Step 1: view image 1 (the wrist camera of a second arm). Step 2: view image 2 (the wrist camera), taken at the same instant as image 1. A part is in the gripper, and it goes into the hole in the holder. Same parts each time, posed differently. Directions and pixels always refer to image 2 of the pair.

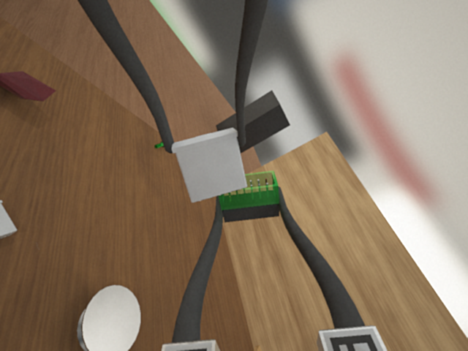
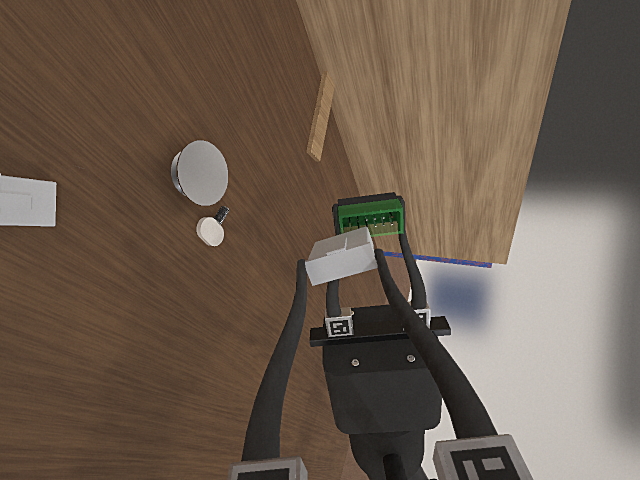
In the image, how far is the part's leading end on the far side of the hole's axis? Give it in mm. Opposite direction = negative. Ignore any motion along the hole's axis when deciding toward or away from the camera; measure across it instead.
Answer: 7.0

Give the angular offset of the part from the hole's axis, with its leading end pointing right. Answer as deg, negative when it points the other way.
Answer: 3

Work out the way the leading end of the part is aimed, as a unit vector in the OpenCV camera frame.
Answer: [0.13, -0.31, 0.94]

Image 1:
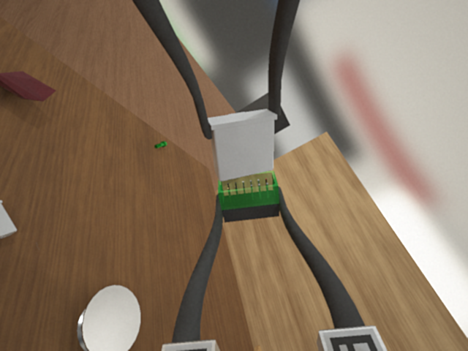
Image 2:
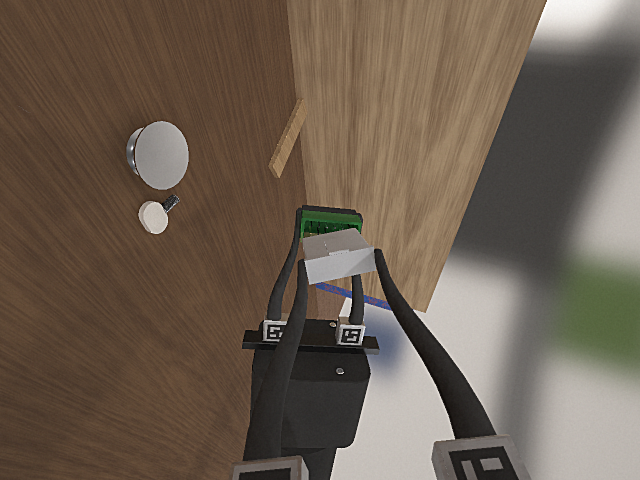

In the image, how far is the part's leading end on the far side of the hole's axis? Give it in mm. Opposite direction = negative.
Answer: 1.6

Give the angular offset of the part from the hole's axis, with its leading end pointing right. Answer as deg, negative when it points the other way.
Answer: -5

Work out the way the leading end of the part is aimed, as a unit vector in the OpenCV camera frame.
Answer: [-0.14, -0.35, 0.93]

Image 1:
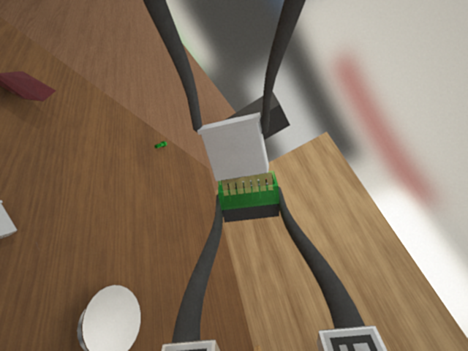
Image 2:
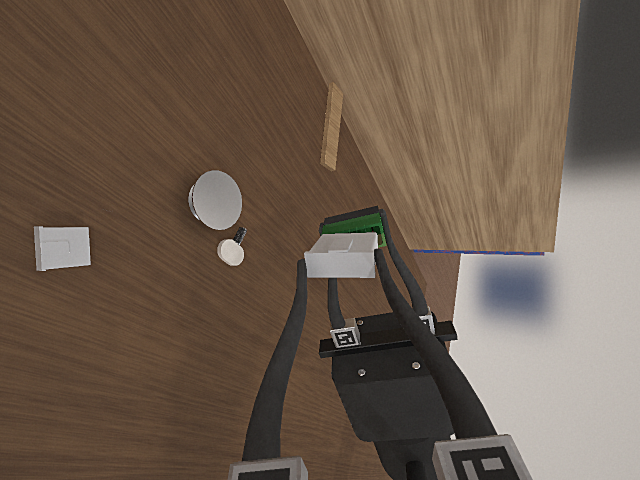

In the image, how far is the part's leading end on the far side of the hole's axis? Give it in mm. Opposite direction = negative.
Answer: -1.1

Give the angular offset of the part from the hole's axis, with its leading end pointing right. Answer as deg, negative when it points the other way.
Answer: 9

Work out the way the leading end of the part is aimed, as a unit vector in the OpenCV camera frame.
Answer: [0.25, -0.33, 0.91]

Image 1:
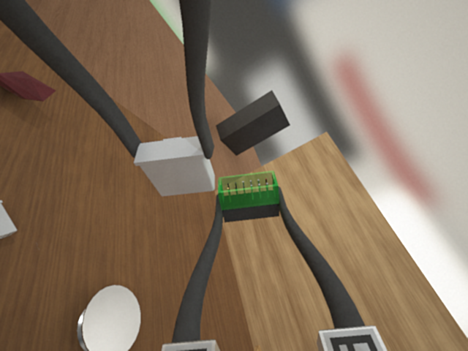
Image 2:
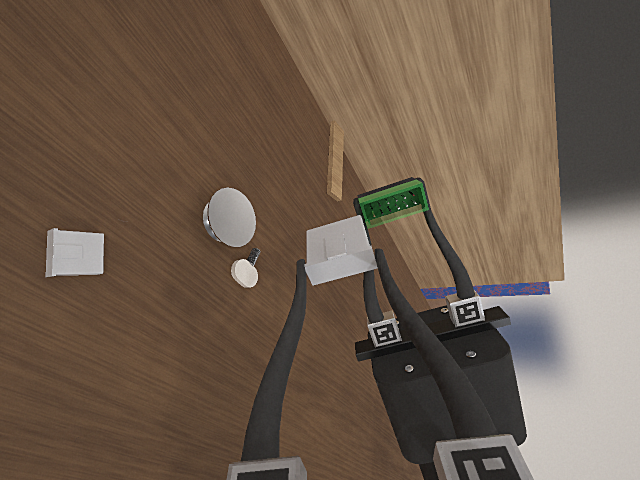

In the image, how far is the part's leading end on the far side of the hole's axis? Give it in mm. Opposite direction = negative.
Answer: 2.2

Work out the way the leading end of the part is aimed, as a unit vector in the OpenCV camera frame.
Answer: [-0.04, -0.58, 0.81]
